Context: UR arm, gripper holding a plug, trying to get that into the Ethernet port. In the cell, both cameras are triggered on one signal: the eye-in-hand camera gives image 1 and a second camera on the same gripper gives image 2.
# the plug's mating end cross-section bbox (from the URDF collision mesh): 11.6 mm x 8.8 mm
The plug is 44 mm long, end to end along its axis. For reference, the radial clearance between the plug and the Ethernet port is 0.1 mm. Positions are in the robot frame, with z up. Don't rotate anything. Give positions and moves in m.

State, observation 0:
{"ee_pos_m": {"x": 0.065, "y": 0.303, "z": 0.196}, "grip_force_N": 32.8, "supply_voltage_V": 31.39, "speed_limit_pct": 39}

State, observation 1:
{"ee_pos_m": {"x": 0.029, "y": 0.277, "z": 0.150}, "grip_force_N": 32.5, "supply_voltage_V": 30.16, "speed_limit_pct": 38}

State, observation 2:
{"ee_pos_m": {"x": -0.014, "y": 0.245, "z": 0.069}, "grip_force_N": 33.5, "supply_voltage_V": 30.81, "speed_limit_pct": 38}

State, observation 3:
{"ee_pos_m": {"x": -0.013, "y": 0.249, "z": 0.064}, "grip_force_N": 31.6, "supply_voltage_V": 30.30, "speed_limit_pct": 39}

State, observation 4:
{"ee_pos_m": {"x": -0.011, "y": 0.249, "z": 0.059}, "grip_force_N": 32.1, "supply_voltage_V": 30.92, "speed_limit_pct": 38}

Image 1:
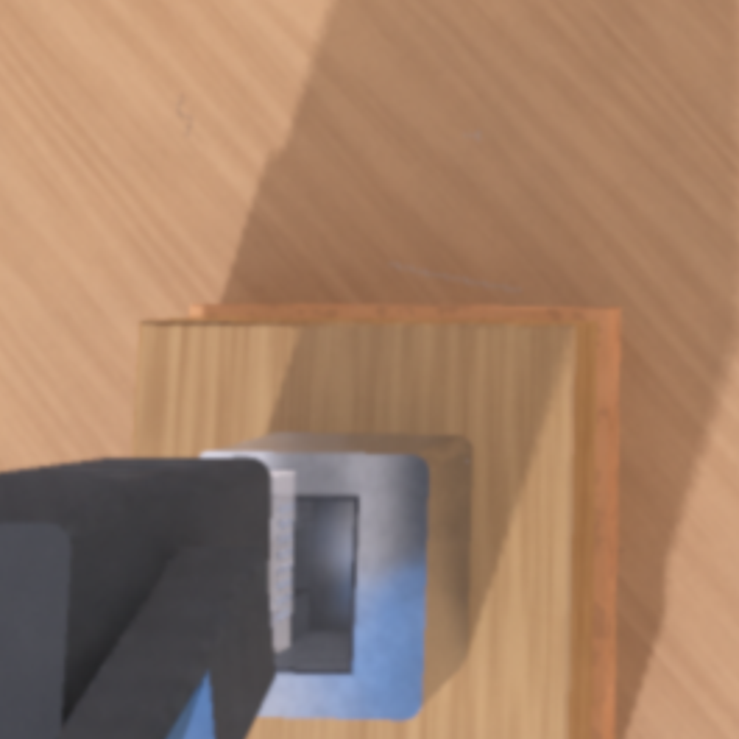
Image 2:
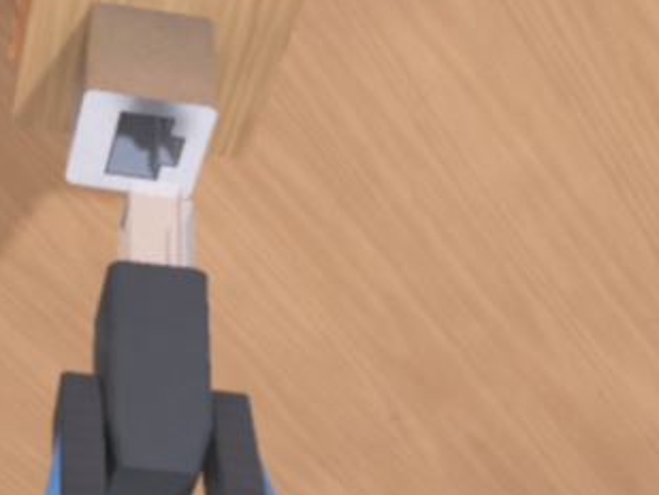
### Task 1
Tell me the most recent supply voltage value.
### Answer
30.92 V
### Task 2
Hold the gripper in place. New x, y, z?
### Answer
{"x": -0.011, "y": 0.249, "z": 0.059}
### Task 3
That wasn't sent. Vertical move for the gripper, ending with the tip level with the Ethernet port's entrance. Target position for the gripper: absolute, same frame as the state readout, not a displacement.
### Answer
{"x": -0.011, "y": 0.249, "z": 0.051}
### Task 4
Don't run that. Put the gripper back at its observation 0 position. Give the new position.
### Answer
{"x": 0.065, "y": 0.303, "z": 0.196}
